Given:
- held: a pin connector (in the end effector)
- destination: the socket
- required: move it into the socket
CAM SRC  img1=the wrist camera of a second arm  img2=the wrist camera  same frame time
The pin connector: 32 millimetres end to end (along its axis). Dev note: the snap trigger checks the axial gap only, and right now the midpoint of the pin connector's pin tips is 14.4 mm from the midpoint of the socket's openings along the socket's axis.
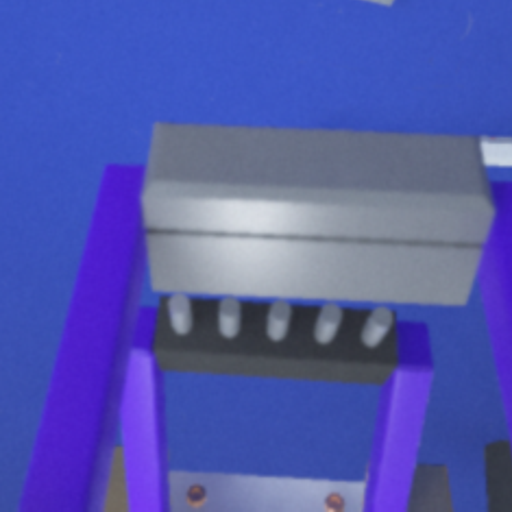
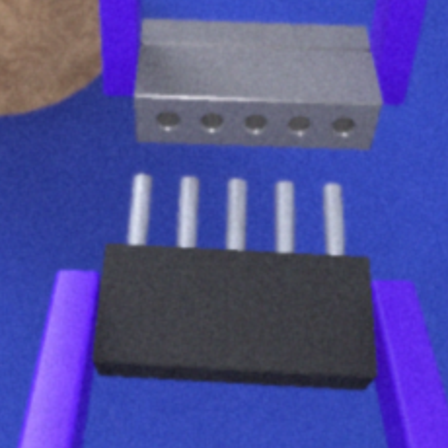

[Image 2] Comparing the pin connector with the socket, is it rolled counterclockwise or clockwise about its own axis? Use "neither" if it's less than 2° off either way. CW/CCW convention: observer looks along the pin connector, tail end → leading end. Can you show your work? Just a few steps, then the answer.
Across its leading end, its midline runs from (134, 178) to (341, 188)
Matched to the socket, that would run from (134, 177) to (341, 188)
So it's rolled about 1° counterclockwise
=> neither
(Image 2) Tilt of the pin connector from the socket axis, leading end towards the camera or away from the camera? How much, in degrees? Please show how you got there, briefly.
If it were straight, the pin connector would be seen about 49° from end-on
It's seen about 64° from end-on
Its tail end leans 64 - 49 = 15° away from the camera, so its leading end points towards the camera
=> 15° towards
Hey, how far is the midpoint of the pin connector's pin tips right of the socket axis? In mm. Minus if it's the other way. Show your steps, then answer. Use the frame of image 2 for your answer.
Leading end at (237, 183), socket at (255, 124)
Gap along the axis ≈ 14.4 mm
Pushed straight in, it lands at (236, 124)
Its miss has a component of 19.7 px left
Scale that way ≈ 5.49 px/mm
Offset = 19.7 / 5.49 = 3.6 mm
=> -3.6
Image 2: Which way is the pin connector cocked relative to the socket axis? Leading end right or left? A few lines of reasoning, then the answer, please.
Leading end at (237, 183)
30 mm back along its center line: (232, 364)
If it were straight, that would be at (240, 343)
The difference has a component of 9.9 px left
At about 6.88 px/mm, that's 9.9 / 6.88 = 1.4 mm
Its tail end leans asin(1.4 / 30) = 3° that way, so its leading end points right
=> right
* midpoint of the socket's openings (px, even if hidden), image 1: (308, 261)
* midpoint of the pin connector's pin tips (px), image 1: (280, 310)
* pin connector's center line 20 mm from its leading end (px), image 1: (275, 338)
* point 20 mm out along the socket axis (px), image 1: (301, 330)
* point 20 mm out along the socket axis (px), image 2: (259, 209)
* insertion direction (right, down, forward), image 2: [0.03, -0.68, 0.74]
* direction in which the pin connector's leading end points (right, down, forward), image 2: [0.05, -0.85, 0.53]
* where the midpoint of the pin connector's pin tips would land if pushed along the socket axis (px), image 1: (283, 259)
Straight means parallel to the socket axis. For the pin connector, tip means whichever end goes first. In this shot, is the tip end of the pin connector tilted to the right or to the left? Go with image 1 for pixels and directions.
It's tilted to the right.
